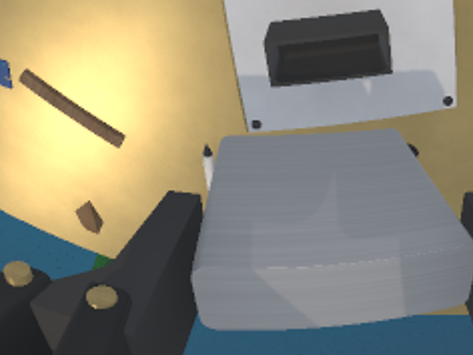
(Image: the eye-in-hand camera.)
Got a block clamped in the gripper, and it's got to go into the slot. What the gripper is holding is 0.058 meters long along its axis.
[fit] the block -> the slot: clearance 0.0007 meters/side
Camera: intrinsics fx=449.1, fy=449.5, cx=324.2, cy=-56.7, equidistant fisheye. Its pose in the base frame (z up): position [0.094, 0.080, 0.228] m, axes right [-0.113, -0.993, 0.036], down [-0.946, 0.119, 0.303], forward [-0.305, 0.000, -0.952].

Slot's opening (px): x=328, y=59
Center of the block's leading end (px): x=311, y=160
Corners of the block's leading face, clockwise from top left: x=218, y=135, x=400, y=127, x=397, y=177, x=223, y=187
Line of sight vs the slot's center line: 22.0°
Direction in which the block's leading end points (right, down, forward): [-0.12, -0.02, 0.99]

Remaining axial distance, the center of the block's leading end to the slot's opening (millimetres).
Hard to tell from this far: roughly 78 to 100 mm. A closer look would settle it.
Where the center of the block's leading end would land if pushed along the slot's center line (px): x=313, y=57
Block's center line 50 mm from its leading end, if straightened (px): x=309, y=289

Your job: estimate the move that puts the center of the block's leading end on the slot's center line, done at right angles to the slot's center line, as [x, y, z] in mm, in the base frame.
[-2.0, -6.9, 0.4]

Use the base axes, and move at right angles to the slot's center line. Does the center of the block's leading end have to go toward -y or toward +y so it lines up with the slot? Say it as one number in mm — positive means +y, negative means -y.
-7

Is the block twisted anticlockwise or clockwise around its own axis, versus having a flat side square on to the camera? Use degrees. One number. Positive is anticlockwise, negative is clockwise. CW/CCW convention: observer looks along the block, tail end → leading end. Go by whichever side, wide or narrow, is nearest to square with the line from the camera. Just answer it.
-8.6

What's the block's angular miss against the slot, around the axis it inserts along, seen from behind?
6.8 degrees clockwise

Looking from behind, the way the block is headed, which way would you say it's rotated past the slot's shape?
Clockwise.

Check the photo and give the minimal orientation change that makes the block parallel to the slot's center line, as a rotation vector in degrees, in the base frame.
[-6, -6, 1]

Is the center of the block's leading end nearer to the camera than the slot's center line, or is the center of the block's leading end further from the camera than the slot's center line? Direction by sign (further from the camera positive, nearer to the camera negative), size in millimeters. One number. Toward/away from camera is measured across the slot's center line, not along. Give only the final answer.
-1

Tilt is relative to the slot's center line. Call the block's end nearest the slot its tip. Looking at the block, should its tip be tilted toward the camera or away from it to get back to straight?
toward

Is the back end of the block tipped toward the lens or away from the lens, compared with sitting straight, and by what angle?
Toward the lens, 6.2°

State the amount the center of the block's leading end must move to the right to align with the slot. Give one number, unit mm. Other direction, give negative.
7

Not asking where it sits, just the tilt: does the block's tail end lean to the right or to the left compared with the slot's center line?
Right

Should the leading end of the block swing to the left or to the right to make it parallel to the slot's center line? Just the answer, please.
Right

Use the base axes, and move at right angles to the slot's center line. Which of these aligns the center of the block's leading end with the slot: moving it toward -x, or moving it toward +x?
-x
